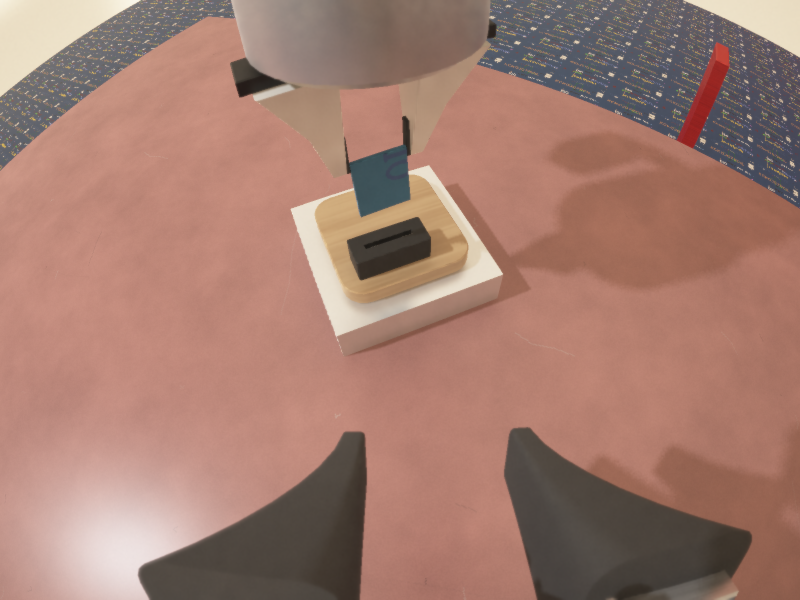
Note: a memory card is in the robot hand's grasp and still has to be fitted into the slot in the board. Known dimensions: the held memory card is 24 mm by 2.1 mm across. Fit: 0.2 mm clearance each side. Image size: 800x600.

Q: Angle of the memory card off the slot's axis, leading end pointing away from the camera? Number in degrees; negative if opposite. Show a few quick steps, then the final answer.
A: Leading end at [385, 207]
30 mm back along its center line: [378, 158]
If it were straight, that would be at [380, 155]
The difference has a component of 2.2 px toward the camera
At about 1.56 px/mm, that's 2.2 / 1.56 = 1.4 mm
Its rear end leans asin(1.4 / 30) = 3° that way, so its leading end points away from the camera
=> 3

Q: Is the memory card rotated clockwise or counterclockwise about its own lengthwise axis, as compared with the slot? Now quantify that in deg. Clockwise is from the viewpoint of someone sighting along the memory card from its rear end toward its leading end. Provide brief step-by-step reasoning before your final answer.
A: Across its leading end, its midline runs from [360, 216] to [409, 198]
Matched to the slot, that would run from [360, 216] to [409, 198]
So it's rolled about 0°
=> 0°

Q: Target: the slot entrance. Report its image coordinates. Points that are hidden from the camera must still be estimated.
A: [388, 238]

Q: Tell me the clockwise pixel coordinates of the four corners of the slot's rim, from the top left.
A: [363, 245], [410, 229], [413, 232], [365, 248]

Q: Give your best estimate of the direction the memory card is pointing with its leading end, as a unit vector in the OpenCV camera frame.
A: [0.07, 0.49, 0.87]

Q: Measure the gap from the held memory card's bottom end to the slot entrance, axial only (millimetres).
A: 21.0

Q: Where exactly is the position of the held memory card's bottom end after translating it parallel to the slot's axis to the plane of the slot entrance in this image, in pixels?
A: [388, 237]

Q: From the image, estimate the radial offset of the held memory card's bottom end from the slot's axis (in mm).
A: 1.0
